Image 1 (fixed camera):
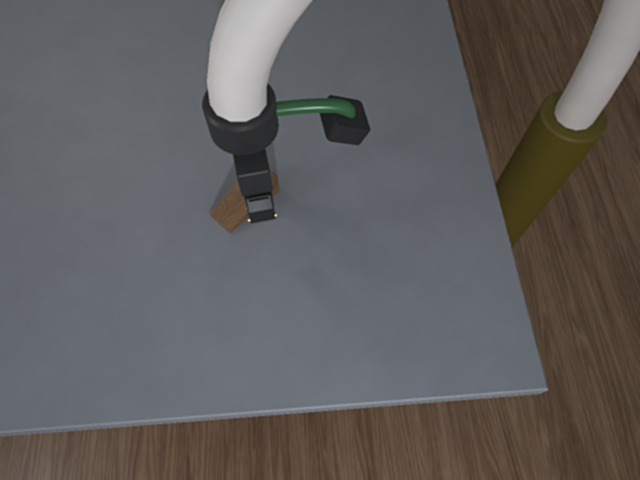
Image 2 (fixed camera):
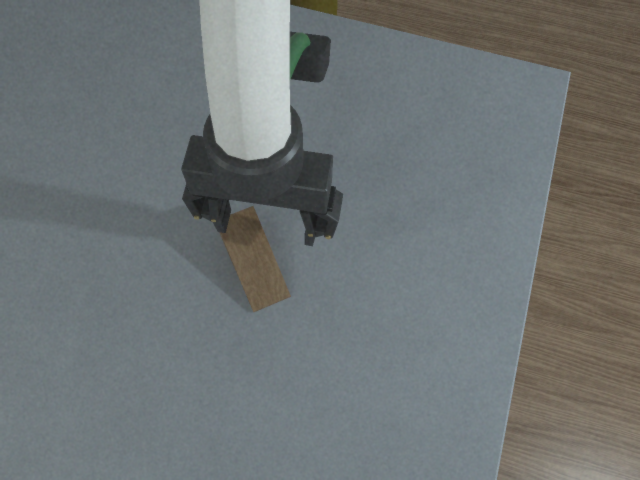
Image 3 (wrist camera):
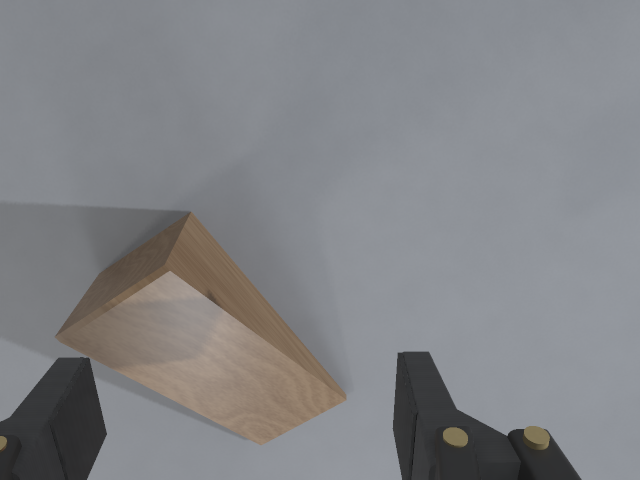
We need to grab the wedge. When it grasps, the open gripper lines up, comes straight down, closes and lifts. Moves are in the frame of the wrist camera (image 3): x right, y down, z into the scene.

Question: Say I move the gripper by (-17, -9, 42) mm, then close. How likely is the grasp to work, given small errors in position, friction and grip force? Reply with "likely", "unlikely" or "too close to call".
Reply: likely

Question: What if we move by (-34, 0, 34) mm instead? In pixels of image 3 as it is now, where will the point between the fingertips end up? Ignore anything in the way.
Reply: (150, 361)
